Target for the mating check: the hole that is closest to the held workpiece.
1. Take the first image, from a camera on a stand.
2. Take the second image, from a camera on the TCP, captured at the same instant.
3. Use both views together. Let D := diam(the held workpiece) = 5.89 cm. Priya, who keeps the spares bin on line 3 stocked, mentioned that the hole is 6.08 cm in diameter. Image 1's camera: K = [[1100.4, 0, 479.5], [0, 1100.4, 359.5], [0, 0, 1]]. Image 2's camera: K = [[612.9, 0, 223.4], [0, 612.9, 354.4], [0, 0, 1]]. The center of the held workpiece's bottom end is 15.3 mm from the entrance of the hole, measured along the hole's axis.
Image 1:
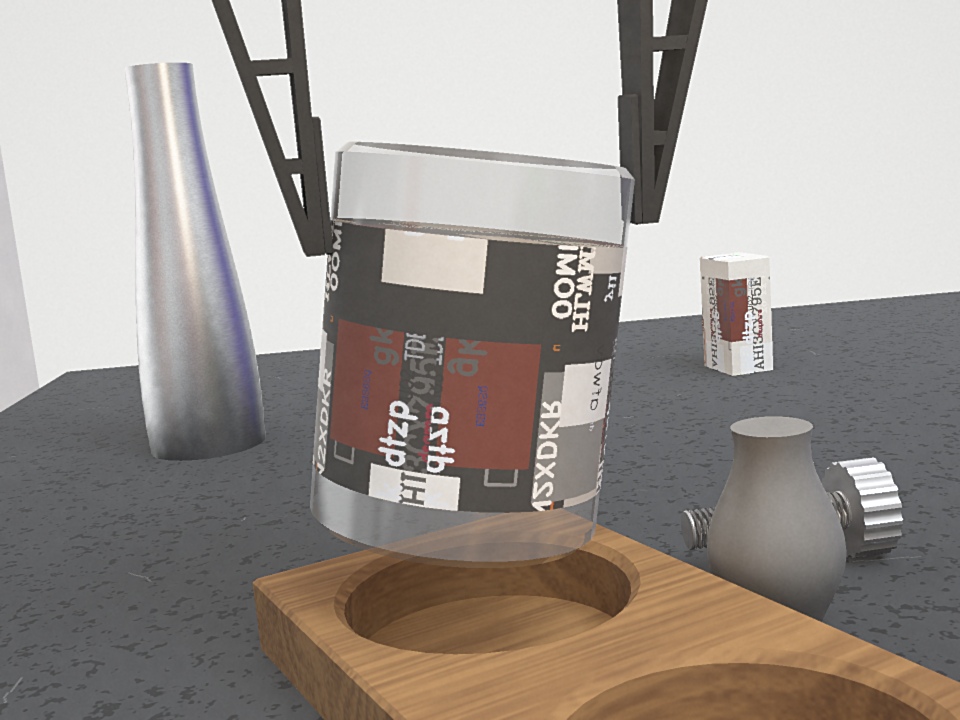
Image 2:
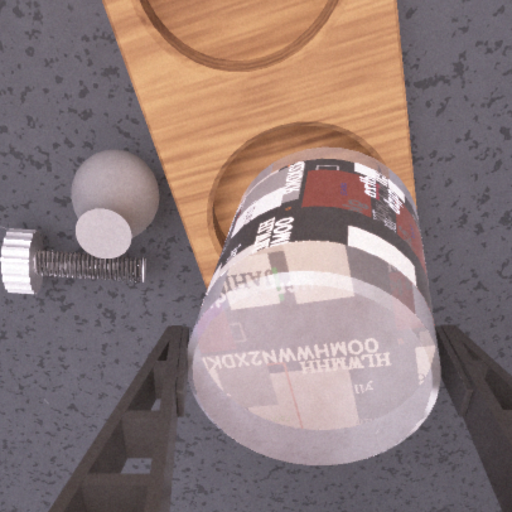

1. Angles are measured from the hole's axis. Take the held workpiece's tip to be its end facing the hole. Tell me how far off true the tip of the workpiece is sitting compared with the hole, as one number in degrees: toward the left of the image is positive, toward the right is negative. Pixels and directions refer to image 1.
10°

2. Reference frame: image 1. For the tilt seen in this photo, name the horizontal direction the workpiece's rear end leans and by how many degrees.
Right, 10°

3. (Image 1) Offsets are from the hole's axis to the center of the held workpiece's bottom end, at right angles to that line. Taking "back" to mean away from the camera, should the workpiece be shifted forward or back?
back

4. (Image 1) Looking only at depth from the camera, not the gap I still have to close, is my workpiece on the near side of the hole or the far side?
It's on the near side.

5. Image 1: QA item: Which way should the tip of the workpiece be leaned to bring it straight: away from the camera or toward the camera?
The tip should be leaned 2° away from the camera.

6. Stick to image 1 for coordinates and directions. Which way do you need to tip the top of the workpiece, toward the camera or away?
toward

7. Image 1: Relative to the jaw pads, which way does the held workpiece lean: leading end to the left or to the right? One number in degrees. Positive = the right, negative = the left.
-10

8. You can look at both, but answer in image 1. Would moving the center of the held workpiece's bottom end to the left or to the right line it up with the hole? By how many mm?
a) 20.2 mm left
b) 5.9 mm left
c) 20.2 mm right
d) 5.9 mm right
d

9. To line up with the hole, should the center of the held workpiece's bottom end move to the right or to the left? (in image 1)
right
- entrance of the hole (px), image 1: (486, 584)
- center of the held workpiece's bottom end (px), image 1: (452, 521)
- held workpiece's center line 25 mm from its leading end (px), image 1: (463, 403)
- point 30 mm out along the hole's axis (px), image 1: (474, 448)
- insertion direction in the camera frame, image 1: [0.08, 0.98, 0.19]
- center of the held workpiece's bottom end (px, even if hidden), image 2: (324, 234)
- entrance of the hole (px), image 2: (300, 216)
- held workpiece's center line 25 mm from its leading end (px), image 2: (319, 274)
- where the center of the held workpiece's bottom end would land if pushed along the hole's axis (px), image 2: (318, 213)
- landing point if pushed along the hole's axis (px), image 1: (458, 591)
